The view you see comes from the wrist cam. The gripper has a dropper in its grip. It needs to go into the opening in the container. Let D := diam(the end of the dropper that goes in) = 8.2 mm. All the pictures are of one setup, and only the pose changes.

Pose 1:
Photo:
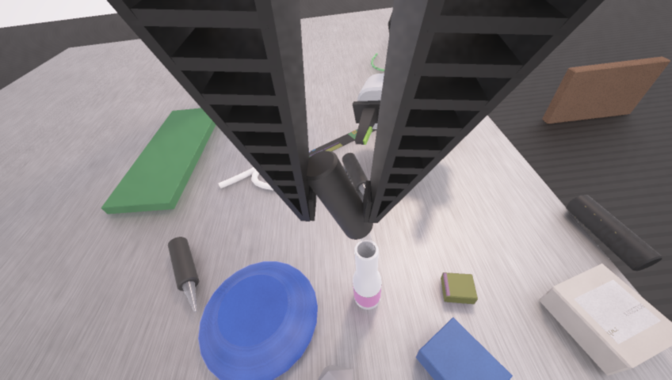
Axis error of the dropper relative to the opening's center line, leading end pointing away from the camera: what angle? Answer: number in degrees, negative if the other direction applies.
3

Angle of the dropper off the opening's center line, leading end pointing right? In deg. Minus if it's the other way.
18

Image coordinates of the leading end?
(373, 249)

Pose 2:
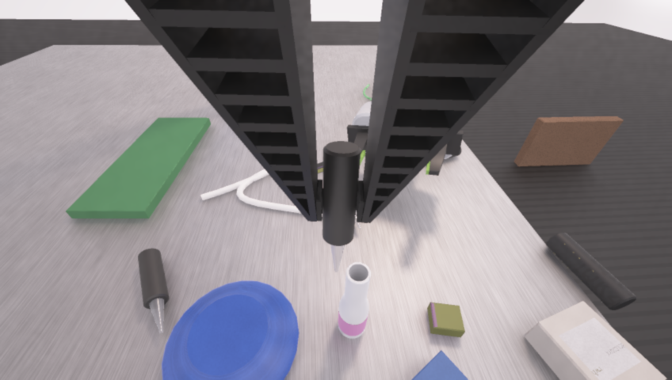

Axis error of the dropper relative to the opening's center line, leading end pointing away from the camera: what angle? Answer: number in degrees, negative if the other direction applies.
-11

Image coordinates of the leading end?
(336, 271)

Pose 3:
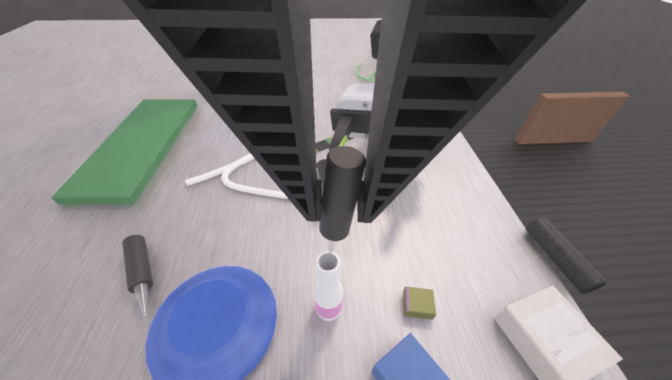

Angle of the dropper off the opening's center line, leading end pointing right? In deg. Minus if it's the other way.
-5

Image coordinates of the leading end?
(330, 254)
